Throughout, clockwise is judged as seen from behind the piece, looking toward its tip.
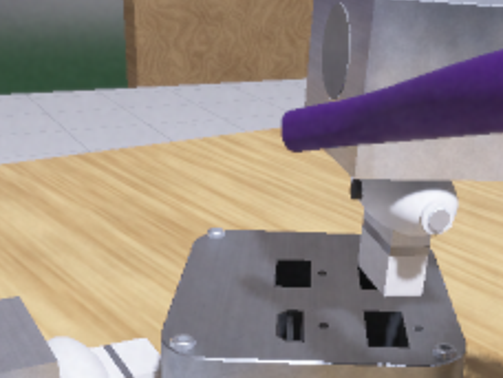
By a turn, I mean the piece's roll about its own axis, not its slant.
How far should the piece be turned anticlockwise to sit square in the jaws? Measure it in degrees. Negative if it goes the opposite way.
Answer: 20.3
